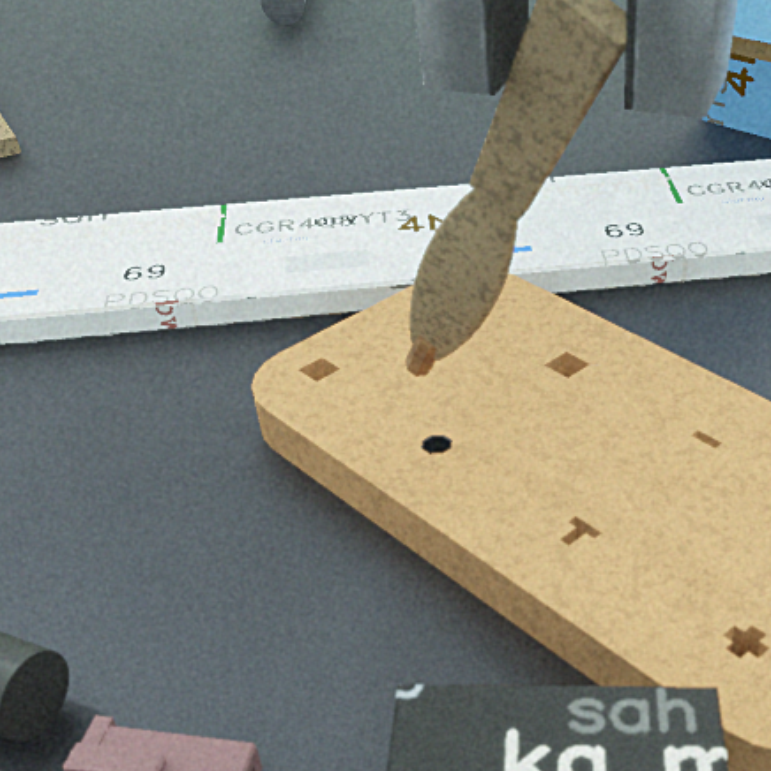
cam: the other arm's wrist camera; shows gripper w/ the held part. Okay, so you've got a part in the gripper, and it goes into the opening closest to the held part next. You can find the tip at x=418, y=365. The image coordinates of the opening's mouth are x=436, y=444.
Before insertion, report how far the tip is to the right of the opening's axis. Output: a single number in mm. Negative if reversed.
-1.5
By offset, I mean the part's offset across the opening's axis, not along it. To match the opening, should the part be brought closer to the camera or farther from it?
Closer
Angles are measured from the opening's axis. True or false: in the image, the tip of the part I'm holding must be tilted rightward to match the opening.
True
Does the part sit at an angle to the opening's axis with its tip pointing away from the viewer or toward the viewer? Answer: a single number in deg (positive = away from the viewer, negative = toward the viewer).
27
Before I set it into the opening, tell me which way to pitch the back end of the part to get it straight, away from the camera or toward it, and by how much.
Away from the camera by 27°
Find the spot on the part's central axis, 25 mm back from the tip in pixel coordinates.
x=468, y=261
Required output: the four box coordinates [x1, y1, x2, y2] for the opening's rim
[422, 435, 450, 453]
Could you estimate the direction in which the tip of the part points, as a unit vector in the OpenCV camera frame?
[-0.31, 0.37, 0.87]
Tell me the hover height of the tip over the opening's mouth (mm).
9.4
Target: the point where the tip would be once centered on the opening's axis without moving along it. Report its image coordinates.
x=431, y=388
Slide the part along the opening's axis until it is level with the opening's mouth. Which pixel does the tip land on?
x=423, y=420
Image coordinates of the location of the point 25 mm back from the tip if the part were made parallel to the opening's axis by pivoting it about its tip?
x=401, y=193
